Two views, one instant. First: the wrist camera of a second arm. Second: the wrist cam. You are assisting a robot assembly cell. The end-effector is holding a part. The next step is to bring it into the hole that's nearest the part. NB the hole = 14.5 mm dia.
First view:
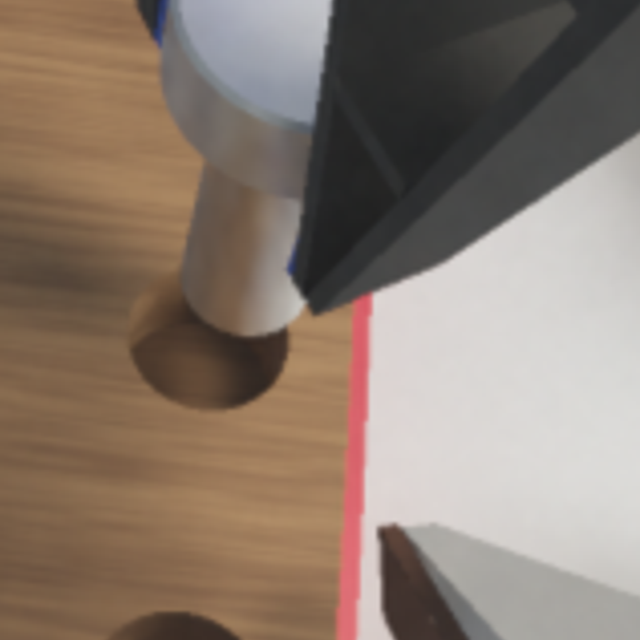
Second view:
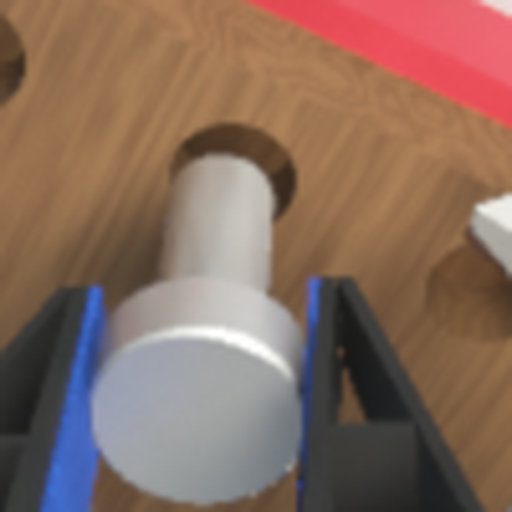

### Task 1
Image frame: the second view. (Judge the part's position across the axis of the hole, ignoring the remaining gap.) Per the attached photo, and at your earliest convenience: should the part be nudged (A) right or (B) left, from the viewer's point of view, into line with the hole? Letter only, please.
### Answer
A
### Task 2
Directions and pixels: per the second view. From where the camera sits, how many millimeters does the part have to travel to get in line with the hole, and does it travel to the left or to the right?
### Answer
0.9 mm, to the right
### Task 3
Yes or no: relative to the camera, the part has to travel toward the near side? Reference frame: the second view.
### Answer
No
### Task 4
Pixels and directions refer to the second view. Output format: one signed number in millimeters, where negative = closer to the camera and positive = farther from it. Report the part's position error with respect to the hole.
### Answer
-2.4
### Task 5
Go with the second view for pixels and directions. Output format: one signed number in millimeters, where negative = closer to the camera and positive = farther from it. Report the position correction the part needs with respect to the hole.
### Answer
2.4
